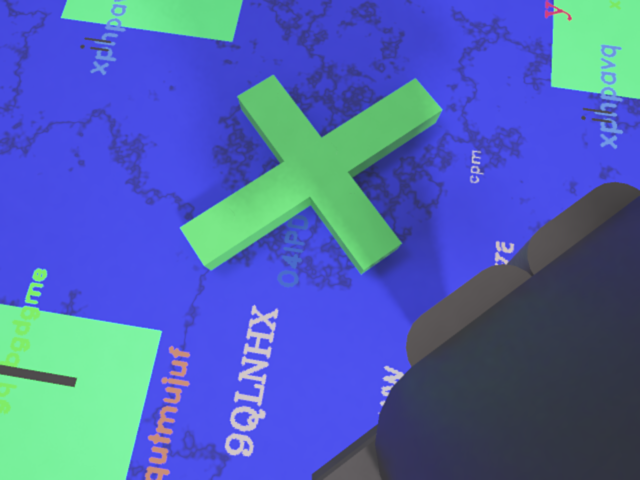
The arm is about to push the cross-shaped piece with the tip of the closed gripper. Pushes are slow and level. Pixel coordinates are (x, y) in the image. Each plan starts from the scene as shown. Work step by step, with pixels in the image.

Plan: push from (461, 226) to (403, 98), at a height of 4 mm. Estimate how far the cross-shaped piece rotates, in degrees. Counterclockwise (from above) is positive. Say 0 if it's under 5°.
Center of mass: (315, 171)
Looking along the push, its line passes 49 mm right of the center of mass.
Pushing on the right turns it counterclockwise.
Answer: 19

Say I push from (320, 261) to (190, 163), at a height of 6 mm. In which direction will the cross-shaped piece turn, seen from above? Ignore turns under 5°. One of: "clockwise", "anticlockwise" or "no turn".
Center of mass: (315, 171)
Looking along the push, its line passes 30 mm left of the center of mass.
Pushing on the left turns it clockwise.
Answer: clockwise

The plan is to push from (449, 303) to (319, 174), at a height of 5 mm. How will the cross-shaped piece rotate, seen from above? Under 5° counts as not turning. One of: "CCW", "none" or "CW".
Center of mass: (315, 171)
The line of the push goes through the center of mass.
That leaves almost no lever to turn it.
Answer: none
